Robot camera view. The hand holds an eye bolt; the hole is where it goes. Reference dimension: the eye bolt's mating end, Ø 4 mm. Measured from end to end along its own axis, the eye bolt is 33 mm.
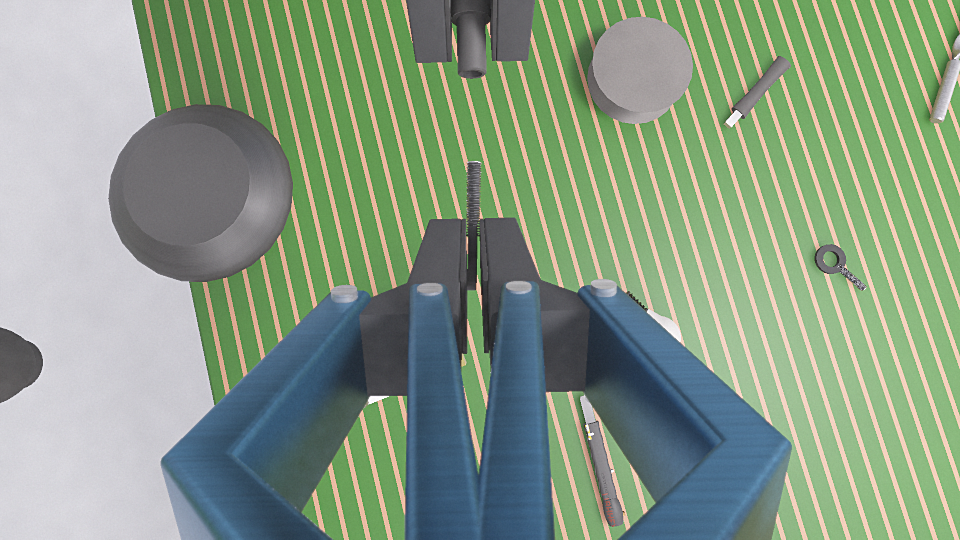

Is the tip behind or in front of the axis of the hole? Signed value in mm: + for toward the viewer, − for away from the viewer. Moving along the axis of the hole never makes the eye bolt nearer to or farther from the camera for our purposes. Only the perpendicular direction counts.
1.5

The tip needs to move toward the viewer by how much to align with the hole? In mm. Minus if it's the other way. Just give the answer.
-1.5

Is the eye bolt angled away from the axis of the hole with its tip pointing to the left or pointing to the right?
right

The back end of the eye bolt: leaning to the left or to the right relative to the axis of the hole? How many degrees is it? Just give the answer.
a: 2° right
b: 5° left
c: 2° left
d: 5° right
c

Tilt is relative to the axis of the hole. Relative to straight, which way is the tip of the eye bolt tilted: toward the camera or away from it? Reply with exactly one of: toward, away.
toward
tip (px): (474, 162)
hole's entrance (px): (472, 74)
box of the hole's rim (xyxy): [462, 70, 481, 77]
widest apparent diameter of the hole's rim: 20 px
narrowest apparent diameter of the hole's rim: 7 px
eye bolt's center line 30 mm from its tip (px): (472, 278)
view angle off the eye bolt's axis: 81°
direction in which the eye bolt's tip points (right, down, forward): [0.02, -1.00, -0.02]
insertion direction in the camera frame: [-0.02, -1.00, 0.03]
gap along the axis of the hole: 23.5 mm
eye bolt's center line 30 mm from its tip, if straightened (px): (476, 278)
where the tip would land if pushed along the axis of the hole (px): (472, 72)
